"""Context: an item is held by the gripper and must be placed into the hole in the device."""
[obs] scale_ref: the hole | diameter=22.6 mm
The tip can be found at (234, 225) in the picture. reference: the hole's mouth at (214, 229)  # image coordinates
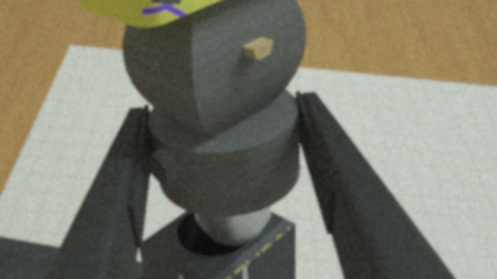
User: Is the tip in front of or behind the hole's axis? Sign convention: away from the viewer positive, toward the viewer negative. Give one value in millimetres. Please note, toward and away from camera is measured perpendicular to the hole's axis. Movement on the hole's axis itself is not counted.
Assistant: 0
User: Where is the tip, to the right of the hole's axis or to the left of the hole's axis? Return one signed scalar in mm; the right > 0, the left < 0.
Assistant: 6
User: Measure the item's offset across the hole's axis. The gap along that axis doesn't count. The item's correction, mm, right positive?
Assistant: -6 mm
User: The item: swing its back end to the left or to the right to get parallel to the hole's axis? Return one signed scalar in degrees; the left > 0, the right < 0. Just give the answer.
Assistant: -1
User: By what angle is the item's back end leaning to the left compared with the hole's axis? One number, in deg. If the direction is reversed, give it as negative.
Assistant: 1
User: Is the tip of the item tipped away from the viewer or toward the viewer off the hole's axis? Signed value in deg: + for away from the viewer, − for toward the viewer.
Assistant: 0
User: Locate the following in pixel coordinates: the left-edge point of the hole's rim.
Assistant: (176, 232)
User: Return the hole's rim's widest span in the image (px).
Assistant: 76
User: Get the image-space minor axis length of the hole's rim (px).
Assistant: 51
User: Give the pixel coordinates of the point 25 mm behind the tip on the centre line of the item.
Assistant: (227, 157)
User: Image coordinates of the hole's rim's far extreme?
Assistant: (212, 205)
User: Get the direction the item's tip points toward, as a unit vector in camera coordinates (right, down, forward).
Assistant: [0.12, 0.83, 0.55]
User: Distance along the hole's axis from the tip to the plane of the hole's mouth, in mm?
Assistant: 0 mm
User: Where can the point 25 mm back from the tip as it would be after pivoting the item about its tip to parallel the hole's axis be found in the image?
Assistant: (229, 156)
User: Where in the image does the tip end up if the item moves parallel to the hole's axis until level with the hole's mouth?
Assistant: (234, 226)
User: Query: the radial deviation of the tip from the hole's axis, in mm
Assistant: 6
